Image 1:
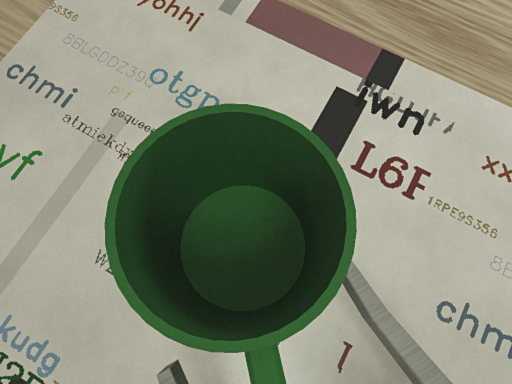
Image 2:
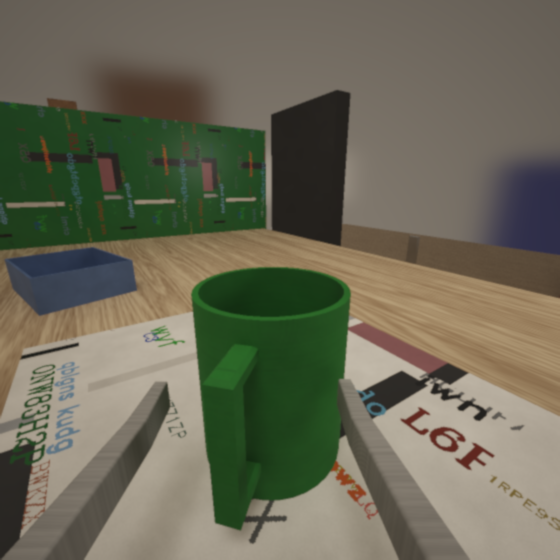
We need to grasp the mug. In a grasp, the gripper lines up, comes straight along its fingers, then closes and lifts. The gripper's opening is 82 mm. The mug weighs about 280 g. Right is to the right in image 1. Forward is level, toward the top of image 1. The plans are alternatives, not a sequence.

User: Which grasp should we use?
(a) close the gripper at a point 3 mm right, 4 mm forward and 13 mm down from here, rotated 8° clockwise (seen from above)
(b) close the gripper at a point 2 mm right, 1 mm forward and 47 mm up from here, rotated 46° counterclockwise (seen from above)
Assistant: (a)

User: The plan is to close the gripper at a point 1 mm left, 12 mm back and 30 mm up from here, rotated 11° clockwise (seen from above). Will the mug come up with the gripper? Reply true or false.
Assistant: true

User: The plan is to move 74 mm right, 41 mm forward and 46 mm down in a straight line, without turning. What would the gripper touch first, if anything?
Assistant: The mug

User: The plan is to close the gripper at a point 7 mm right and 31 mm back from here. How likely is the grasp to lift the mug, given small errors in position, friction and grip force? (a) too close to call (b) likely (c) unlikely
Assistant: a

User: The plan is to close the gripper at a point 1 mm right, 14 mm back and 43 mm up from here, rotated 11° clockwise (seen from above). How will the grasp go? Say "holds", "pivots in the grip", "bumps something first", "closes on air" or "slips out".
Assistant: closes on air

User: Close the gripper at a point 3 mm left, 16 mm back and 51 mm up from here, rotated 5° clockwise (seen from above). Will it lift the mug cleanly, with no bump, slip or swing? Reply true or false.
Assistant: false
